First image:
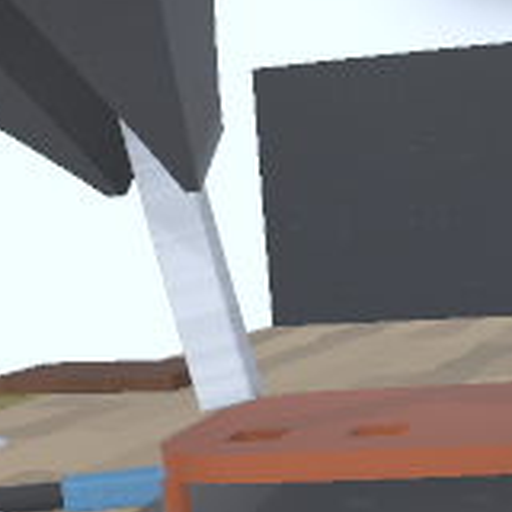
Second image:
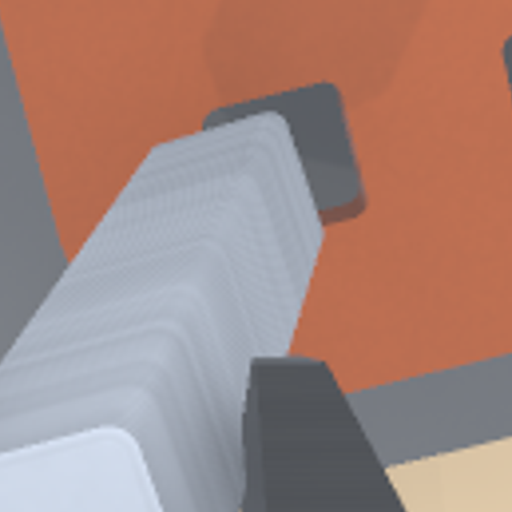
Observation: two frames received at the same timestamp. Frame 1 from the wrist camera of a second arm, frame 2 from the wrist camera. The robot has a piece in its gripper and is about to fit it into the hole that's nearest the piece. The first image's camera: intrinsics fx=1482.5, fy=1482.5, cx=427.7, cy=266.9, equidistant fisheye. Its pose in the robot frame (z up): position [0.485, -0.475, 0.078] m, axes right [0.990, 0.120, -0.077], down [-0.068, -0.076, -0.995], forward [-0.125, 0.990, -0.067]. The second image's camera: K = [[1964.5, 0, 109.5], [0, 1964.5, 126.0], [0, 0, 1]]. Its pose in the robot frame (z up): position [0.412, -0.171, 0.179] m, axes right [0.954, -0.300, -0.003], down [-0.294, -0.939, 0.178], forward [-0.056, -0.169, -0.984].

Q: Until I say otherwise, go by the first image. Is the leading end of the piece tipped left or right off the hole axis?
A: Right
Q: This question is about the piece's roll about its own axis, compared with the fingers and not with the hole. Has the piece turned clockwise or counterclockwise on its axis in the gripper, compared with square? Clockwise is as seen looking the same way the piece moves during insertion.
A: Counterclockwise
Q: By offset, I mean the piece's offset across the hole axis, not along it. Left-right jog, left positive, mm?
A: -4 mm
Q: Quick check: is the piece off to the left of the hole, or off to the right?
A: It's off to the left.
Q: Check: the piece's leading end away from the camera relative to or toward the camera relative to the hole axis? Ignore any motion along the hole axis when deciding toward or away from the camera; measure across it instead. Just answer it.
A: Away
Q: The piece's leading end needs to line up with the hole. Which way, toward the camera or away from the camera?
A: Toward
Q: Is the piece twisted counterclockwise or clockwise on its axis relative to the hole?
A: Counterclockwise
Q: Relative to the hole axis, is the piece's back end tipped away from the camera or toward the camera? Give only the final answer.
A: Away
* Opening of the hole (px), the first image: [257, 435]
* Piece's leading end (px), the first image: [233, 403]
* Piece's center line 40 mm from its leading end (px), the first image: [176, 201]
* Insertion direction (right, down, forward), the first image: [0.08, 0.99, 0.07]
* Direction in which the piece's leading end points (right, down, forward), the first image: [0.27, 0.96, 0.04]
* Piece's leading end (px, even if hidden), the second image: [236, 195]
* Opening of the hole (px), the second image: [285, 164]
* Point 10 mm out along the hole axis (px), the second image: [296, 191]
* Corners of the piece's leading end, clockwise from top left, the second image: [153, 152], [277, 115], [319, 237], [196, 272]
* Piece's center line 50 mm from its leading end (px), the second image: [106, 459]
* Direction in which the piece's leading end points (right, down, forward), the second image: [0.19, -0.23, 0.95]
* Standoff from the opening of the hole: 6 mm
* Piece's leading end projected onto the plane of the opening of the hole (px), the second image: [231, 177]
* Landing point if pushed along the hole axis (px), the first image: [236, 436]
